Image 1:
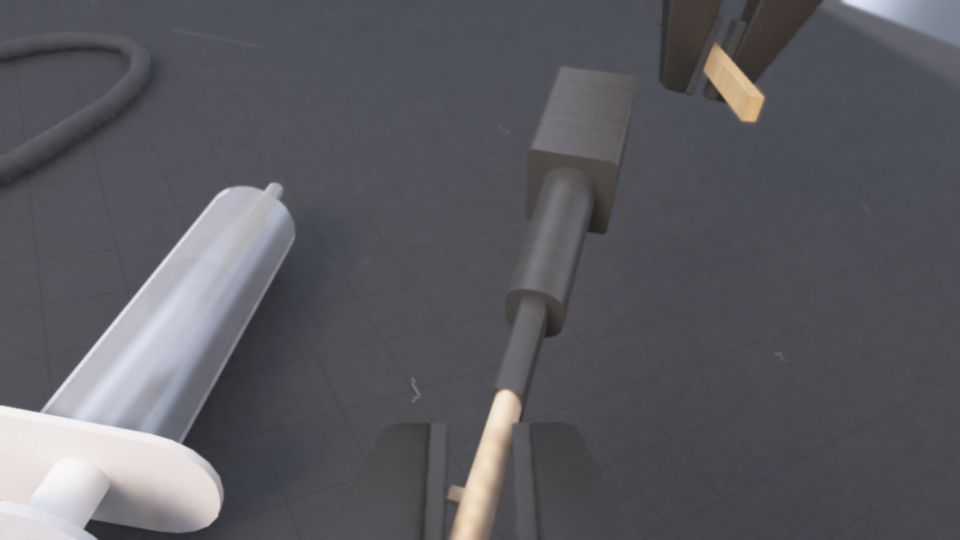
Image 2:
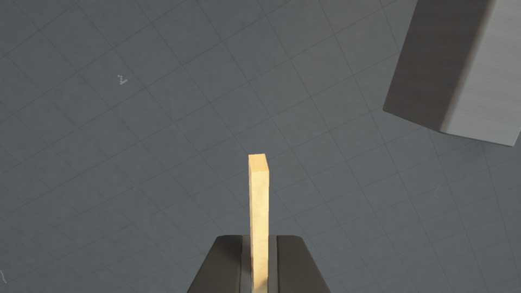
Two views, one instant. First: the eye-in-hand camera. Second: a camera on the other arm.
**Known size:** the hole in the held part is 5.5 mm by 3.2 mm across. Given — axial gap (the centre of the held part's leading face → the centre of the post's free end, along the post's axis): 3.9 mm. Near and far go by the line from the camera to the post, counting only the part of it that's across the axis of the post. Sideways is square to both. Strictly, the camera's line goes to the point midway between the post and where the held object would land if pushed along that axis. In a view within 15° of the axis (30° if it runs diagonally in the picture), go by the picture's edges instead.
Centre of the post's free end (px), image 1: (752, 109)
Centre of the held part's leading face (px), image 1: (593, 108)
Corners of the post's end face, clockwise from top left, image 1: (750, 96), (764, 97), (755, 121), (741, 120)
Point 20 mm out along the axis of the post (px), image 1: (791, 155)
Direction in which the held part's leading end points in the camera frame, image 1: [0.28, -0.75, 0.60]
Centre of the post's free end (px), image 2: (258, 162)
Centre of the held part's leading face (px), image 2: (441, 127)
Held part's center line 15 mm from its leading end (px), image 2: (473, 41)
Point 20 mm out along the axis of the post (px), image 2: (257, 45)
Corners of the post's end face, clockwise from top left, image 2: (248, 154), (264, 153), (268, 170), (251, 172)
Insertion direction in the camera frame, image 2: [0.00, 0.85, 0.53]
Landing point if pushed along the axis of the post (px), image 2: (435, 146)
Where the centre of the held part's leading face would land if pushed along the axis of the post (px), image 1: (590, 100)

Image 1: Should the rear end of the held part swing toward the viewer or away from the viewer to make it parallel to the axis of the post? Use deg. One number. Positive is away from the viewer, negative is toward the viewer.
-0.9

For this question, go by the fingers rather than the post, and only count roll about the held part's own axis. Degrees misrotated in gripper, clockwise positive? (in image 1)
-2.0°

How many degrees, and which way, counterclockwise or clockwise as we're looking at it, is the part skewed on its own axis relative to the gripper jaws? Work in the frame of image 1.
2.0 degrees counterclockwise

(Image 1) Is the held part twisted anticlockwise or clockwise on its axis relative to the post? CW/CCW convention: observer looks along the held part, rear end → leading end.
Anticlockwise

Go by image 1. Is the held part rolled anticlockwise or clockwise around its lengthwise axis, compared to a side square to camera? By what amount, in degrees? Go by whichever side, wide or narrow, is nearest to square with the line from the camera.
Anticlockwise, 7.6°

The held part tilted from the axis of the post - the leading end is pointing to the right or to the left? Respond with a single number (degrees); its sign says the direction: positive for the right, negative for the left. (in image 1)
21.1

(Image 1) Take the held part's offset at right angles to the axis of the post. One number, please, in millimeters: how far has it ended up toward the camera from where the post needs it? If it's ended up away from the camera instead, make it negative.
+20.9 mm

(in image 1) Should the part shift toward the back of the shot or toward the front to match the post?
Toward the back
